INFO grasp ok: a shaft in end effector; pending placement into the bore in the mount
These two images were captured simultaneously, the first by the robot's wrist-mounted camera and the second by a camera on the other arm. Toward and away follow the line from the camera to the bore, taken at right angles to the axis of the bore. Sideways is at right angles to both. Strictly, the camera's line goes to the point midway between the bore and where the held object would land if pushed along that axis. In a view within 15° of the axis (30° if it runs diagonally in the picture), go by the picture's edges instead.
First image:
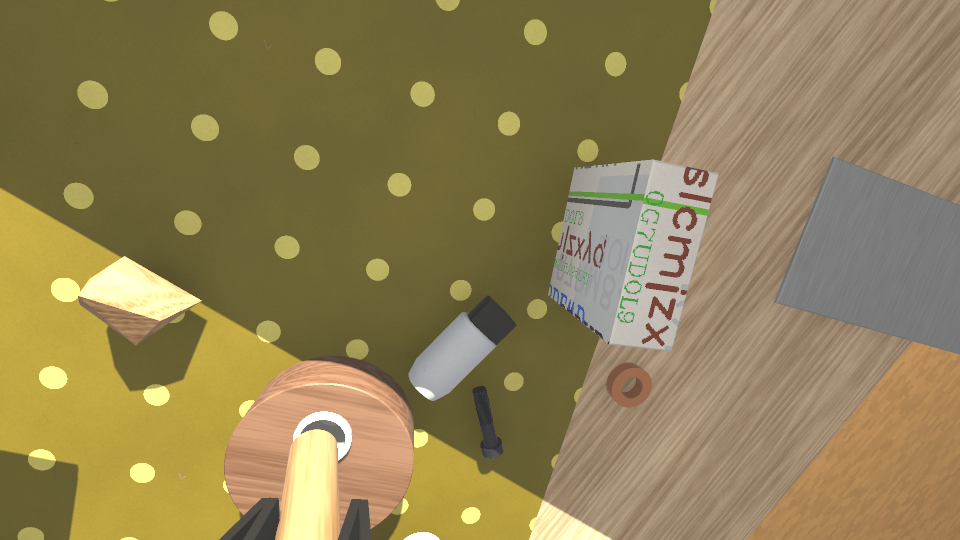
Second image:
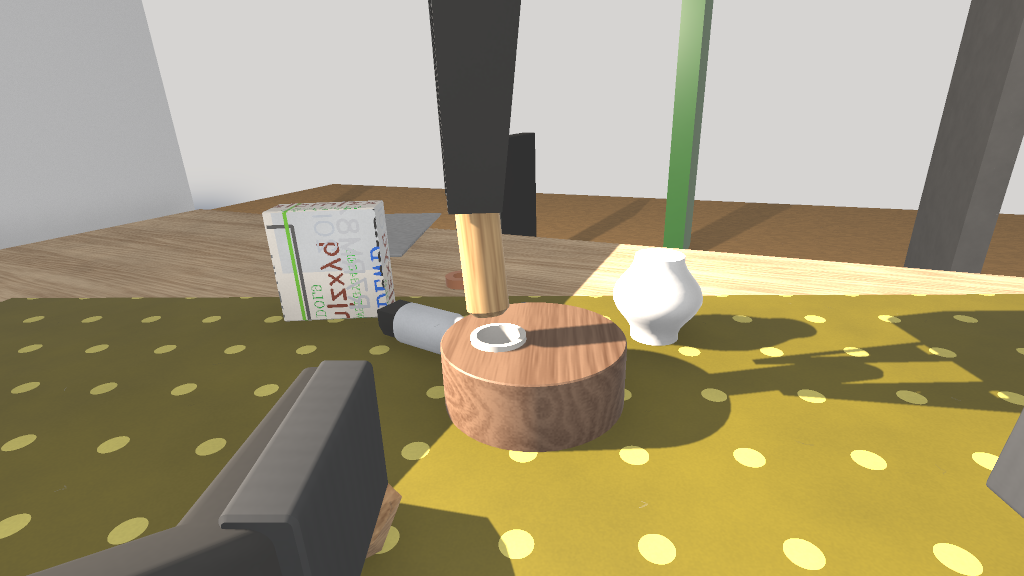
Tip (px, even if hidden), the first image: (314, 447)
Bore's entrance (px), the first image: (322, 440)
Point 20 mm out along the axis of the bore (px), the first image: (308, 480)
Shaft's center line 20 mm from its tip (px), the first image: (311, 487)
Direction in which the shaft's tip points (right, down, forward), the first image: [-0.34, -0.16, 0.93]
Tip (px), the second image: (488, 313)
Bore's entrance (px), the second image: (498, 334)
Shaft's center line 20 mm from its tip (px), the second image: (482, 254)
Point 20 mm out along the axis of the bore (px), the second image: (495, 279)
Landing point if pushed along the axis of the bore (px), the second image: (490, 336)
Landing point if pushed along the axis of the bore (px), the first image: (319, 432)
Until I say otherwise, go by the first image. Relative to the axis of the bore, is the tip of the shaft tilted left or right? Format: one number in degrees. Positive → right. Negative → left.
-9
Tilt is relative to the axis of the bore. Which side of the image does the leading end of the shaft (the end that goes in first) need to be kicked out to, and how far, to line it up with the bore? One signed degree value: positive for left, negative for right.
-9°
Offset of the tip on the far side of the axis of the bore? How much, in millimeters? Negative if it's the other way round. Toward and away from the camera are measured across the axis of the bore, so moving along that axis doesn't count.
-2.5
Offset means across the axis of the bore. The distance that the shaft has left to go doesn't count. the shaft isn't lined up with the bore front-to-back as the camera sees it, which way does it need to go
back, away from the camera
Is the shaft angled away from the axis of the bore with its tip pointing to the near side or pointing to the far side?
Far side
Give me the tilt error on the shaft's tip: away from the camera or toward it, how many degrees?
Away from the camera, 6°
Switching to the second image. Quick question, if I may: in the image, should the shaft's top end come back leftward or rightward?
It should come back 4° rightward.
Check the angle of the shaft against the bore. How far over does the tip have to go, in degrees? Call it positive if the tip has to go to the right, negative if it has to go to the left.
-4°
